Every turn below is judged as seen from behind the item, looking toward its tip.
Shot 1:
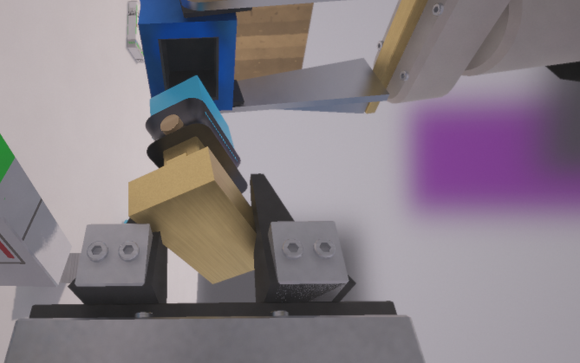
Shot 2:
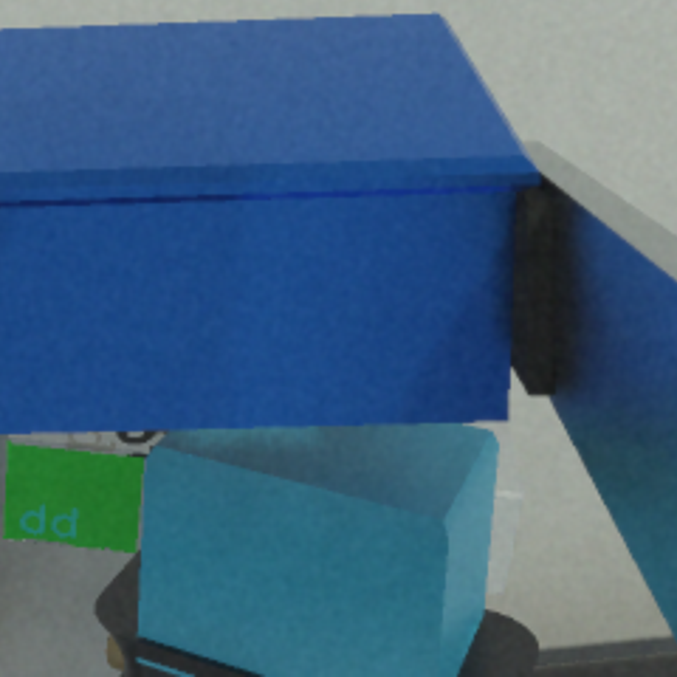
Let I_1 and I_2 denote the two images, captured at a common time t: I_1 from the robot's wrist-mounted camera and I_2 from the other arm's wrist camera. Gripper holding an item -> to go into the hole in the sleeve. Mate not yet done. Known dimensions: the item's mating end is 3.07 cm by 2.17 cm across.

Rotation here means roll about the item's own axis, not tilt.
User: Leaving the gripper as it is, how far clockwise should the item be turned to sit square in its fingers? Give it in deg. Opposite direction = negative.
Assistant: 25
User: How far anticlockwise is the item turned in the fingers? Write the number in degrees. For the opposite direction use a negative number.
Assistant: 25
